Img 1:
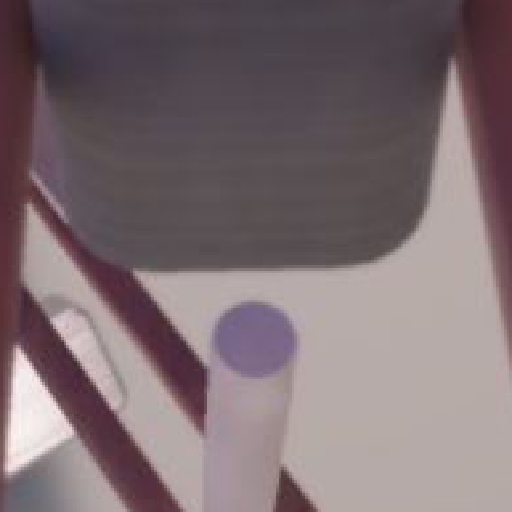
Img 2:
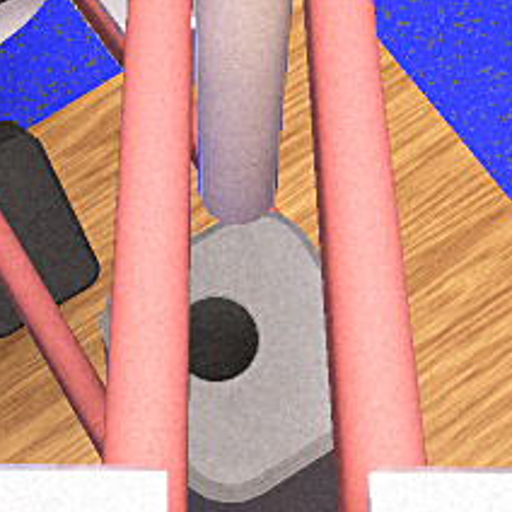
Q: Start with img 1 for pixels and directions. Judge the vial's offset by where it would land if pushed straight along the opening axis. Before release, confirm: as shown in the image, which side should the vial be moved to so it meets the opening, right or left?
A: Left
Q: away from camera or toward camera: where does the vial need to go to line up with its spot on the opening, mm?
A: away from camera, 2.6 mm
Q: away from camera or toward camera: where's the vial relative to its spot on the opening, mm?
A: toward camera, 2.6 mm
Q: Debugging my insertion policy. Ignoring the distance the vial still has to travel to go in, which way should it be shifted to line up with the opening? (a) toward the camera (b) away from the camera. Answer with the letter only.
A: b
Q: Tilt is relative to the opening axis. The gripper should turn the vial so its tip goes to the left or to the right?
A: So the tip goes to the left.
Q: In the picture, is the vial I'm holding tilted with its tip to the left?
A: No
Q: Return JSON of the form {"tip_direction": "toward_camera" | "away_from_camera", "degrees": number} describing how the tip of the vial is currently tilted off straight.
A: {"tip_direction": "toward_camera", "degrees": 1.9}
